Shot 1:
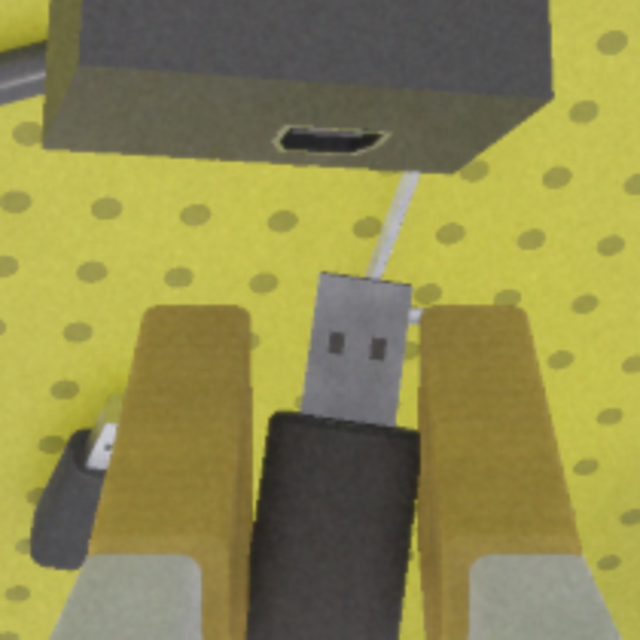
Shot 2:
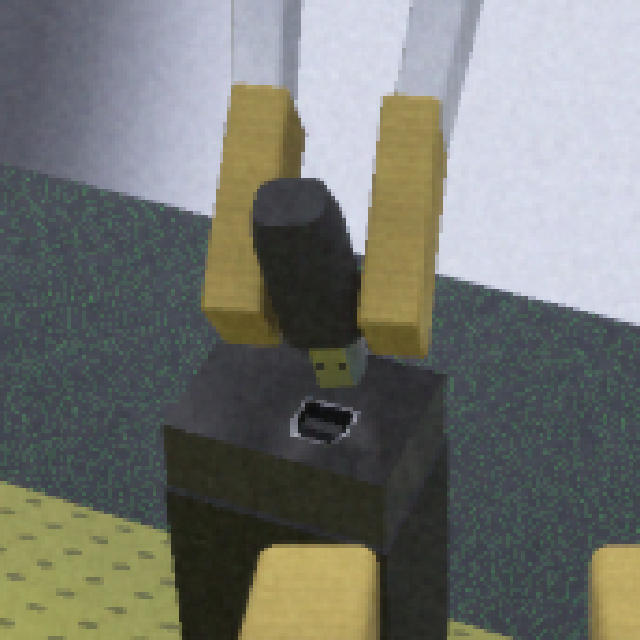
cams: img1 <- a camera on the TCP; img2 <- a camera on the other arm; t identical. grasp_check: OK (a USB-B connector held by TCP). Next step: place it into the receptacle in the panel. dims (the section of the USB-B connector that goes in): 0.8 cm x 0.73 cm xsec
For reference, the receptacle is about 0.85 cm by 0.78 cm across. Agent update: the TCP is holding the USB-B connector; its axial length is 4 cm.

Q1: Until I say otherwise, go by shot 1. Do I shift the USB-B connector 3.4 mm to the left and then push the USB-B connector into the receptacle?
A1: No. Tilt the USB-B connector's back end 8.0 degrees to the right and 9.0 degrees nearer to the camera, pivoting on its tip. Twist it 14.4 degrees clockwise, as seen from its back end. Then make that move, and push it straight in.
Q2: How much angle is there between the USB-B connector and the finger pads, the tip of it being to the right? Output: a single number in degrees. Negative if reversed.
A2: 8.0
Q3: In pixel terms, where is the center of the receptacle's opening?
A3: (327, 141)
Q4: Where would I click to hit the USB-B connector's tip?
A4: (366, 278)
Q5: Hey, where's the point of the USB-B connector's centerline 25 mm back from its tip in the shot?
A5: (325, 580)
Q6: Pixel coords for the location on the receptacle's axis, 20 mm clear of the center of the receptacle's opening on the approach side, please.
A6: (327, 371)
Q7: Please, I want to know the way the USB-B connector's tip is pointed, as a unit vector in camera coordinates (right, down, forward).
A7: [0.14, -0.97, 0.21]
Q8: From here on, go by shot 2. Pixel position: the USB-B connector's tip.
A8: (341, 370)
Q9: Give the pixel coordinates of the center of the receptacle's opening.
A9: (322, 422)
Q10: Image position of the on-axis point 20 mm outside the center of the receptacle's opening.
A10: (318, 332)
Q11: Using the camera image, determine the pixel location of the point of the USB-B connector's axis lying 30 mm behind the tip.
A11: (303, 246)
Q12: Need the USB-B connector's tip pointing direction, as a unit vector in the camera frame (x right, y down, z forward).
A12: [0.14, 0.70, 0.70]
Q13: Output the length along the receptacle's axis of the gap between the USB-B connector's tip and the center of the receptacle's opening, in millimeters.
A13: 12.2 mm
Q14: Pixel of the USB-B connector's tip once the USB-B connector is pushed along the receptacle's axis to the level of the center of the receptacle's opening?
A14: (342, 424)
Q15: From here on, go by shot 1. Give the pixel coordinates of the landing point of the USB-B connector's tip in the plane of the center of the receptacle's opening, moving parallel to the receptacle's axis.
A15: (365, 141)
